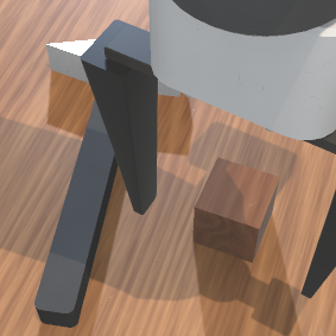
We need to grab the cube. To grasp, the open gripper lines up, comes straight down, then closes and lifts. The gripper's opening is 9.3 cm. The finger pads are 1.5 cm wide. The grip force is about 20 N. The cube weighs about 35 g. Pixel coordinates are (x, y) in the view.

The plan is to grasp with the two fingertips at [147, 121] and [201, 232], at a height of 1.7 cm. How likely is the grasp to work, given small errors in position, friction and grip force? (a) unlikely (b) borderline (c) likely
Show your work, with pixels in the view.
Way in: a finger hits the cube at [215, 214].
Answer: a
